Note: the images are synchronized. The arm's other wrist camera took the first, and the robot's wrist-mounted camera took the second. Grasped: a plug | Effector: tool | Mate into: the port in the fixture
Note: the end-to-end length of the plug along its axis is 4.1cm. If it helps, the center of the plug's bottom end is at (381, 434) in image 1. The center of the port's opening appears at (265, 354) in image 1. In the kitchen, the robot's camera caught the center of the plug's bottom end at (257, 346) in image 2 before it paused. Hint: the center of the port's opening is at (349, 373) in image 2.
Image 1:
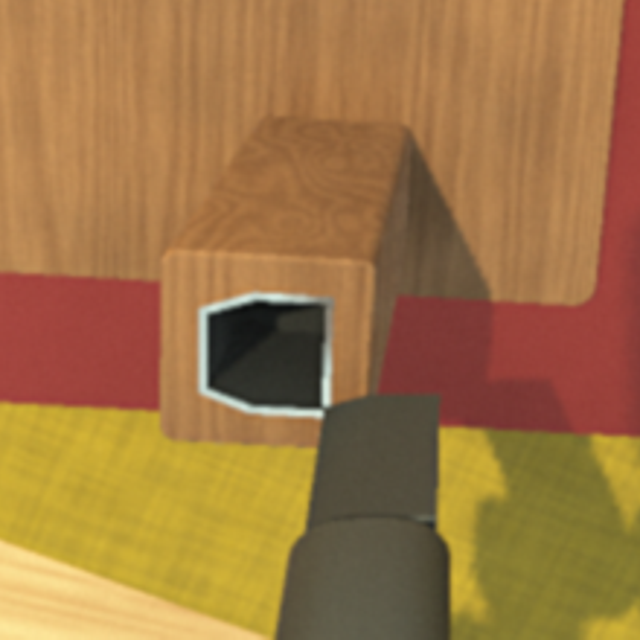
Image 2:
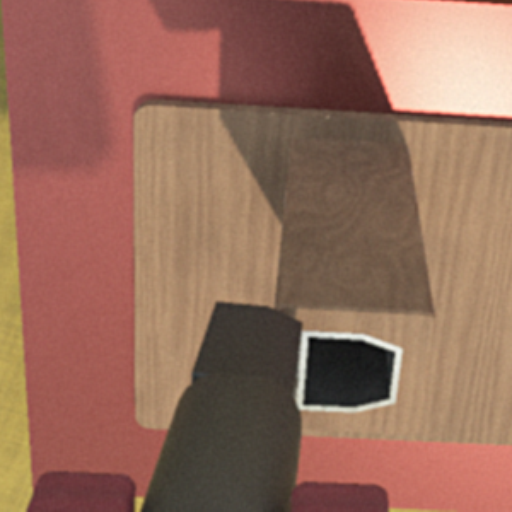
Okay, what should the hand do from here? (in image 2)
Swing the plug's back end 3.5° right and 12.0° farther from the camera, pivoting on its tip. Shift the plug 13.9 mm right and 7.8 mm farther from the camera. Then guide it straight in.

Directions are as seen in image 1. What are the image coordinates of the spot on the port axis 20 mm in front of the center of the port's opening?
(210, 488)

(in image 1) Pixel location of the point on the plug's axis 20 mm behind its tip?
(365, 622)

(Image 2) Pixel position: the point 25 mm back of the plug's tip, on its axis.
(221, 503)

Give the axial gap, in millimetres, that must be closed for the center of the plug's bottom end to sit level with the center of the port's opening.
2.7 mm

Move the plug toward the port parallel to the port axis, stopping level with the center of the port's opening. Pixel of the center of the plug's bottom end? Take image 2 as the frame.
(259, 330)

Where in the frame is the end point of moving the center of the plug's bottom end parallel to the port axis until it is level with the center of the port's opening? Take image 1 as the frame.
(384, 417)
